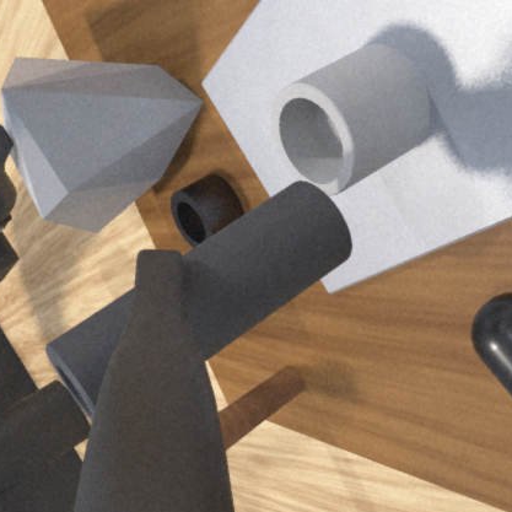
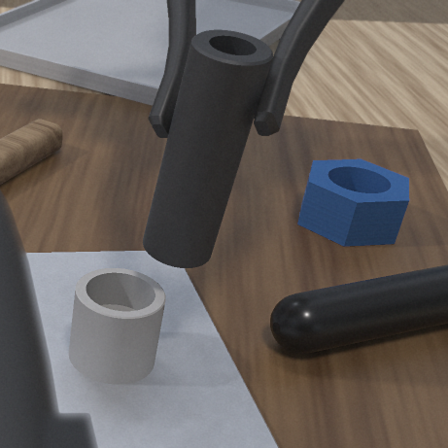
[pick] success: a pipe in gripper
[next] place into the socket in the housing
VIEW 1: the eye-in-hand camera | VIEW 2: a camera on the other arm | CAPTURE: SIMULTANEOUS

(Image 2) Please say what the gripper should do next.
Tilt the pipe's tail end 4° to the left and 5° away from the viewer, pivoting on its tip. Shift the pipe 15 mm to the left and 10 mm toward the viewer. Then push it straight in.
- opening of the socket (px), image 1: [310, 142]
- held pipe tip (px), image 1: [318, 222]
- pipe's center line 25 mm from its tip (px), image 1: [231, 282]
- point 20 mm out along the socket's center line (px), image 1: [246, 177]
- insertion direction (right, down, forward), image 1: [0.78, -0.50, 0.38]
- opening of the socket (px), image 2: [120, 291]
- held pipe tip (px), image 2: [176, 246]
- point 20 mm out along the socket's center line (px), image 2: [128, 235]
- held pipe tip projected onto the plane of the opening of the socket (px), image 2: [170, 281]
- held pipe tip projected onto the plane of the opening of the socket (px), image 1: [358, 198]
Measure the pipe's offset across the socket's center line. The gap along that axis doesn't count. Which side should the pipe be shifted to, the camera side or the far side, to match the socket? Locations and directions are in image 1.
The far side, 6 mm.
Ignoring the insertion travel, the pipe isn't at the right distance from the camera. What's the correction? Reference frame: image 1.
Move it farther from the camera.
